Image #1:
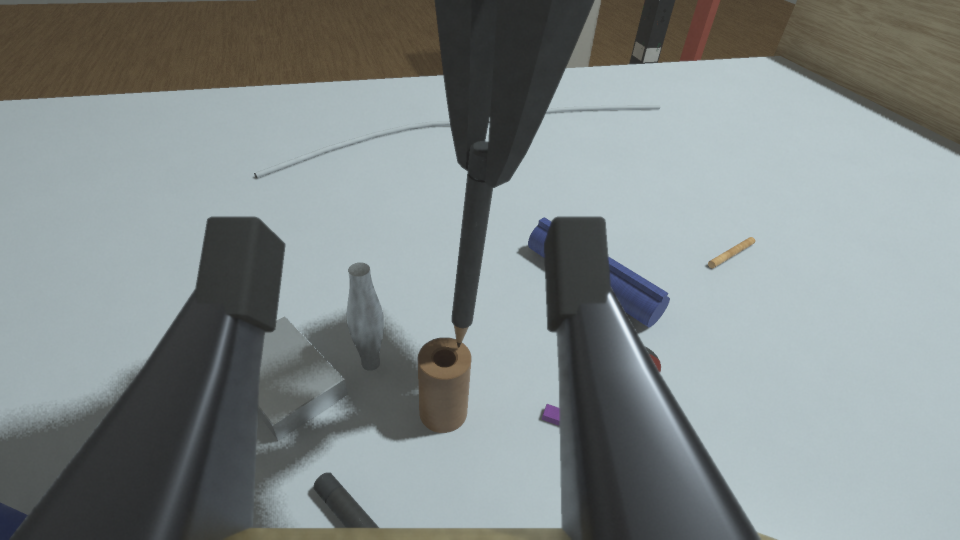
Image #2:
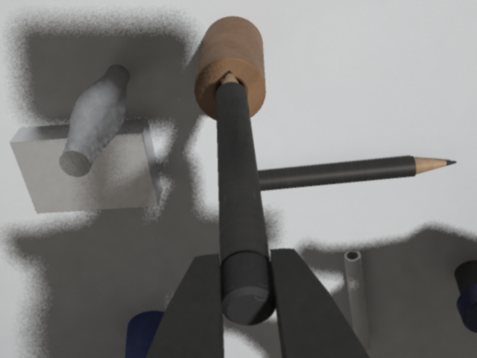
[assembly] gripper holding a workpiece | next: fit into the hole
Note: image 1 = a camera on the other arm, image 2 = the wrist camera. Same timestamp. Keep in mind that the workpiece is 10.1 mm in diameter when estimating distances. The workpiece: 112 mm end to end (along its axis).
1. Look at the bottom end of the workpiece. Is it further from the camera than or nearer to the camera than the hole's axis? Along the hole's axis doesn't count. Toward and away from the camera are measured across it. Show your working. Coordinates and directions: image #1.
Image #1: leading end at (458, 346), hole at (444, 357)
Image #2: leading end at (229, 71), hole at (230, 92)
Let g be the gap along the axis, d the offset away from image #1's camera, and s the offset to the right in image #1
s ≈ 6.6 mm
In image #1 it looks 5.0 mm out along the axis: 0.63 g + 0.78 d - 0.02 s = 5.0
In image #2 it looks -7.2 mm out along the axis: 0.43 g - 0.52 d - 0.74 s = -7.2
Solving: g = 1.3 mm, d = 5.5 mm
Answer: further
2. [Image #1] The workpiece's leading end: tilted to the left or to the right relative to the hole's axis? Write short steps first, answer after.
Leading end at (458, 346)
50 mm back along its center line: (468, 274)
If it were straight, that would be at (462, 271)
The difference has a component of 5.8 px to the right
At about 2.32 px/mm, that's 5.8 / 2.32 = 2.5 mm
Its back end leans asin(2.5 / 50) = 3° that way, so its leading end points to the left
Answer: left
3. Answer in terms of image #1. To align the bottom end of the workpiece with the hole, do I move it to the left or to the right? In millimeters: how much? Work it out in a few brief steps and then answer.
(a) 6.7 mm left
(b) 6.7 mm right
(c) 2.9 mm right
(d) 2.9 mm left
Leading end at (458, 346), hole at (444, 357)
Gap along the axis ≈ 1.4 mm
Pushed straight in, it lands at (458, 348)
Its miss has a component of 13.5 px to the right
Scale that way ≈ 2.03 px/mm
Offset = 13.5 / 2.03 = 6.7 mm
Answer: a
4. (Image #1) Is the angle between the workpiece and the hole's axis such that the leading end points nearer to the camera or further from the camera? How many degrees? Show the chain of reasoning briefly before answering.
If it were straight, the workpiece would be seen about 40° from end-on
It's seen about 38° from end-on
Its back end leans 40 - 38 = 2° nearer to the camera, so its leading end points further from the camera
Answer: 2° further
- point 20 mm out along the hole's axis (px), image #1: (445, 329)
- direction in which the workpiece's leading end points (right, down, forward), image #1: [-0.11, 0.72, 0.68]
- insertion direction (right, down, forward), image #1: [-0.06, 0.75, 0.66]
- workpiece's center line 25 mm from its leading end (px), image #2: (232, 102)
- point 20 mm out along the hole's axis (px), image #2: (228, 118)
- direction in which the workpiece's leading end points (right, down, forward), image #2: [-0.05, -0.56, 0.83]
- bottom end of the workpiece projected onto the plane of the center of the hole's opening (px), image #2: (229, 70)
